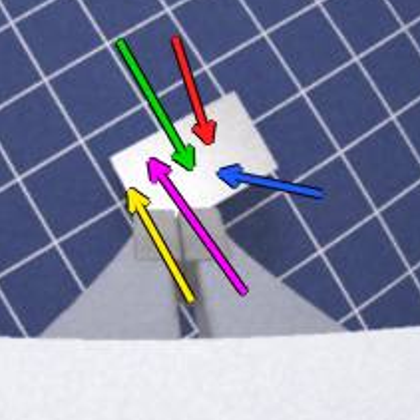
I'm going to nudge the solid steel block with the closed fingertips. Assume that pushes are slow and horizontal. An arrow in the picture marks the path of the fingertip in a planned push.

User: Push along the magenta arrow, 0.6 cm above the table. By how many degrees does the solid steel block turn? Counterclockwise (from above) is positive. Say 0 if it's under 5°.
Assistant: -48

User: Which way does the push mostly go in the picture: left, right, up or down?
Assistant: up

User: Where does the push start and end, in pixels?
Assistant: From (243, 291) to (151, 162)
